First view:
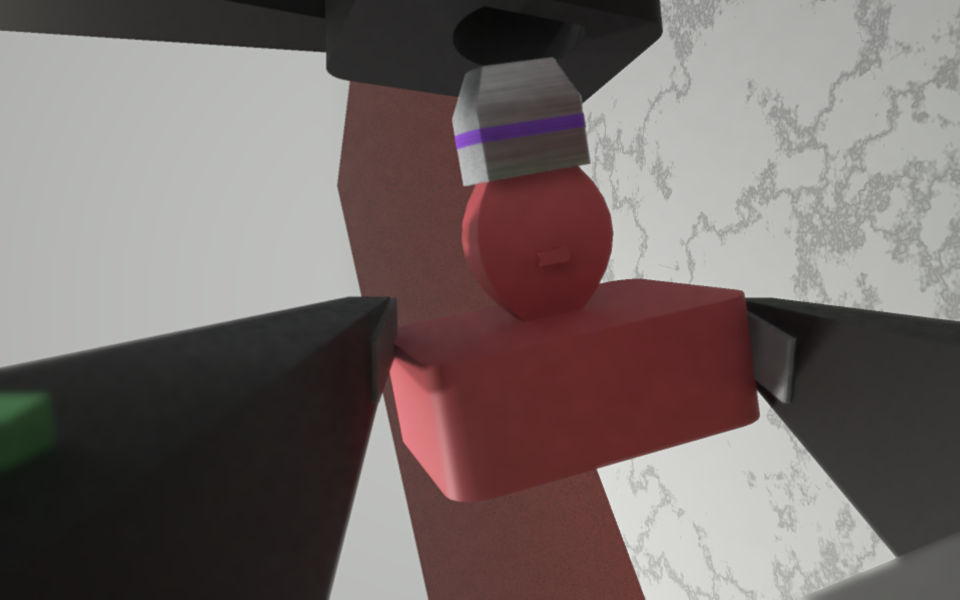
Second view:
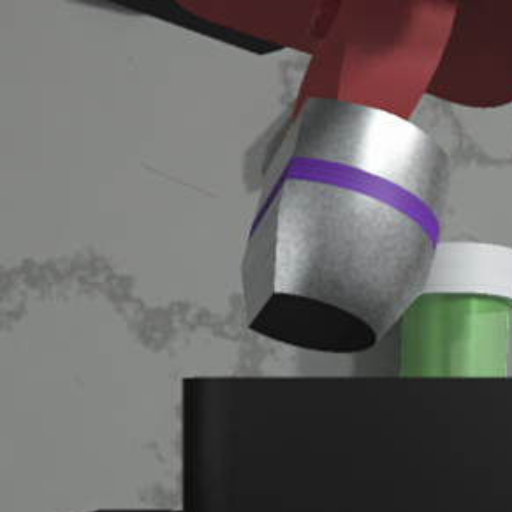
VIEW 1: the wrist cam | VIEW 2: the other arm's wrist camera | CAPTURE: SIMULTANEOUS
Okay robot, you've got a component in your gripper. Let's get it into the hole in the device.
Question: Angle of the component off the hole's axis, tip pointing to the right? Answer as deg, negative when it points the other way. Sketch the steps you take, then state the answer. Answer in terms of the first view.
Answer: Tip at (509, 67)
50 mm back along its center line: (557, 364)
If it were straight, that would be at (526, 374)
The difference has a component of 33.1 px to the right
At about 6.26 px/mm, that's 33.1 / 6.26 = 5.3 mm
Its tail end leans asin(5.3 / 50) = 6° that way, so its tip points to the left
=> -6
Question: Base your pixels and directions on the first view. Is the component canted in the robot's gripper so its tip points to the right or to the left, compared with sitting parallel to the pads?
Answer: Left
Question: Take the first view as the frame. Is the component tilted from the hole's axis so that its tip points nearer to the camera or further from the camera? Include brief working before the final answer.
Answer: If it were straight, the component would be seen about 62° from end-on
It's seen about 82° from end-on
Its tail end leans 82 - 62 = 20° further from the camera, so its tip points nearer to the camera
=> Nearer
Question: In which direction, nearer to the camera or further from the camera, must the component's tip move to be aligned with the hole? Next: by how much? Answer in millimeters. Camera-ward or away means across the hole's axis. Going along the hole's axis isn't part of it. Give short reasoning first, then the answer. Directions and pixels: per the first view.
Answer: The first view: tip at (509, 67), hole at (519, 36)
The second view: tip at (301, 323), hole at (299, 384)
Let g be the gap along the axis, d the offset away from the first view's camera, and s the offset to the right in the first view
s ≈ -1.8 mm
In the first view it looks 4.5 mm out along the axis: 0.87 g + 0.5 d = 4.5
In the second view it looks 0.2 mm across the axis (right is positive): 0.86 d - 0.52 s = 0.2
Solving: g = 5.7 mm, d = -0.9 mm
=> Further, 0.9 mm
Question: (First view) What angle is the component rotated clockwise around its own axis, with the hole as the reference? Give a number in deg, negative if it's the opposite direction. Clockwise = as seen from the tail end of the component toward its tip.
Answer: -8
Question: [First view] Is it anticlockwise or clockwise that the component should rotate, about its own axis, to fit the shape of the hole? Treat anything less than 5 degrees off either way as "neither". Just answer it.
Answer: Clockwise
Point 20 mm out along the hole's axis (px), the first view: (525, 151)
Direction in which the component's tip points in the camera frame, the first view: [-0.17, -0.98, -0.13]
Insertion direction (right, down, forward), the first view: [-0.04, -0.98, 0.20]
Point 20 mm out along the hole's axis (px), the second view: (300, 174)
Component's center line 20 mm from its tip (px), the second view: (350, 133)
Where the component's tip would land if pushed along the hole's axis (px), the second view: (301, 384)
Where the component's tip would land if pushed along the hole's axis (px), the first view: (507, 34)
